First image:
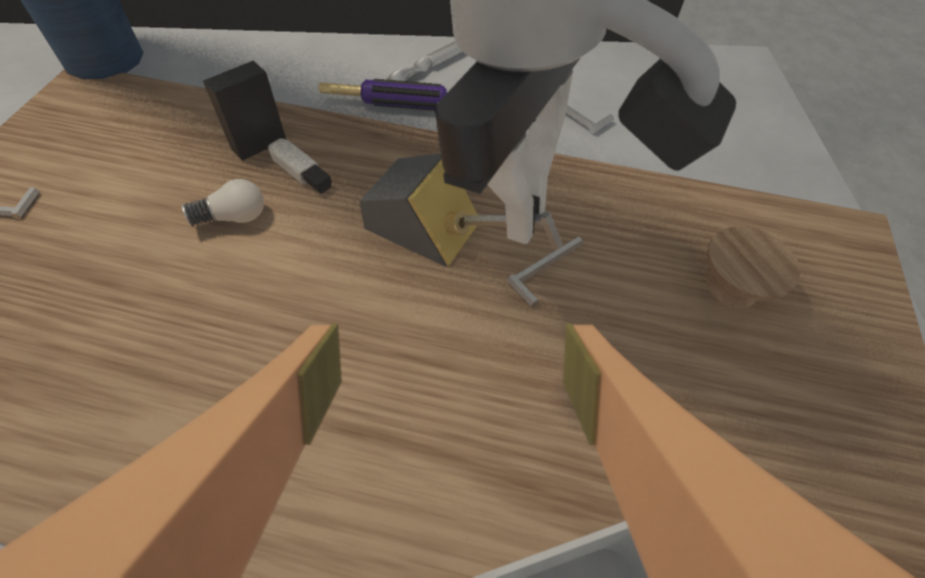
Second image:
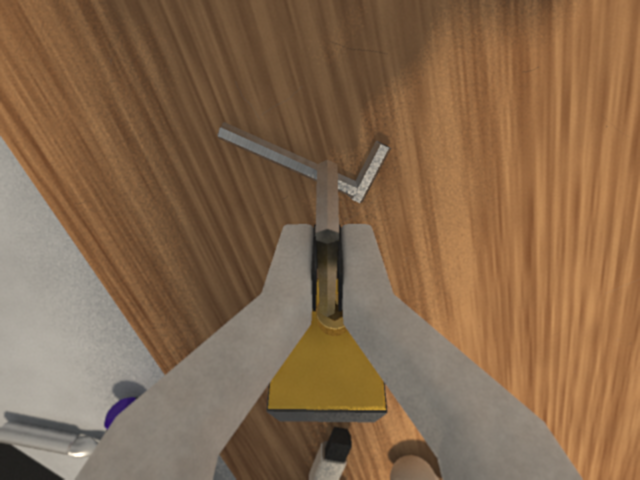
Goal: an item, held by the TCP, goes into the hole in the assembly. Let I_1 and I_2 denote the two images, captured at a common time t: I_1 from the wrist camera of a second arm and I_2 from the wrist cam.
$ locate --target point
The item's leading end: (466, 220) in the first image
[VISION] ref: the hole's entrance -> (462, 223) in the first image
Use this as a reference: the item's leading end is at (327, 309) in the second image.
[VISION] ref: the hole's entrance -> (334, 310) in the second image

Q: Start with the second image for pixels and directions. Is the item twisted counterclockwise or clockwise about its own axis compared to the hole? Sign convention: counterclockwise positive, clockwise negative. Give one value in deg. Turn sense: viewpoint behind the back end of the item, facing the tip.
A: 0
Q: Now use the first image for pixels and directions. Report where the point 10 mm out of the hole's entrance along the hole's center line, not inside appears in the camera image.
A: (474, 223)
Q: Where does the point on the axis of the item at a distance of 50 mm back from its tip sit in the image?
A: (532, 219)
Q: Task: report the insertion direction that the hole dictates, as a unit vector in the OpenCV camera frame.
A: [-0.77, -0.07, 0.63]
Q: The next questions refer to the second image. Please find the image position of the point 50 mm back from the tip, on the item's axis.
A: (327, 245)
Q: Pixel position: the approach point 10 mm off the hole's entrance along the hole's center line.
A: (335, 301)
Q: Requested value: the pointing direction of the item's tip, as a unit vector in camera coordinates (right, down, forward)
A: [0.02, 0.55, 0.84]
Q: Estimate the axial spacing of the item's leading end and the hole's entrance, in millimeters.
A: 1.3 mm
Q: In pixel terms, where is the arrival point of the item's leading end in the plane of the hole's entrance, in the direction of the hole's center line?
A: (327, 310)
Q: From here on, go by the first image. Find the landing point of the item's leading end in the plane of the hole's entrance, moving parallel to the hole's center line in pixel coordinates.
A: (464, 220)
